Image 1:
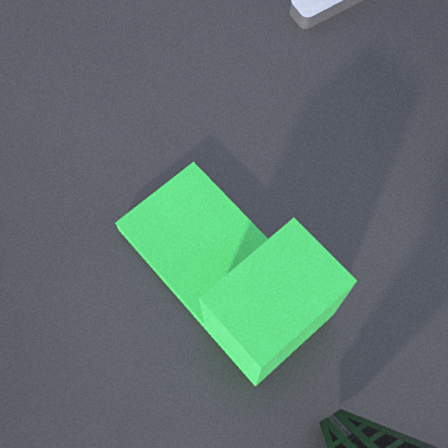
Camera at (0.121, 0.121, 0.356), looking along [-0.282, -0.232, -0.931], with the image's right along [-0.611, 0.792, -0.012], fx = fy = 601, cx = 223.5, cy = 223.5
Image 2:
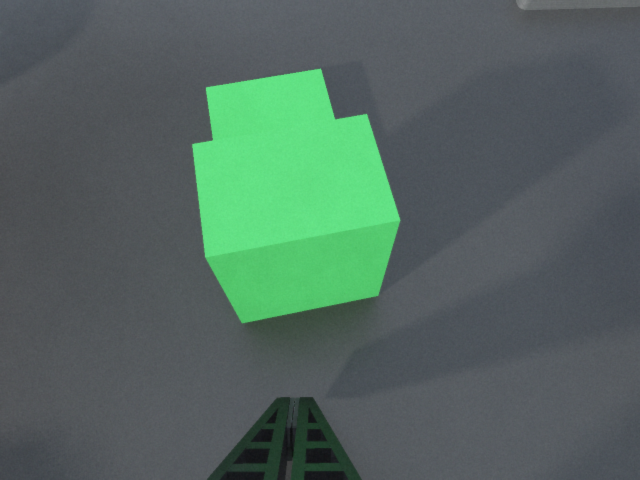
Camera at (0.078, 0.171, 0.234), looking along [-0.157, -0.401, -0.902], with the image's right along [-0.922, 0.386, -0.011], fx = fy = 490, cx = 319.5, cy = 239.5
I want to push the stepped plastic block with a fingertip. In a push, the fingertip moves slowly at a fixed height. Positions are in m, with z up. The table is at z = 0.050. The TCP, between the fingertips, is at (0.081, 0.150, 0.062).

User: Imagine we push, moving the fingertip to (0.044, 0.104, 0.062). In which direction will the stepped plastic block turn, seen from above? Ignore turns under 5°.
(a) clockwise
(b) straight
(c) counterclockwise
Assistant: c

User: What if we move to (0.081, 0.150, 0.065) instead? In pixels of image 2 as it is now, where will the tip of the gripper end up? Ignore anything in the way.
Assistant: (294, 411)
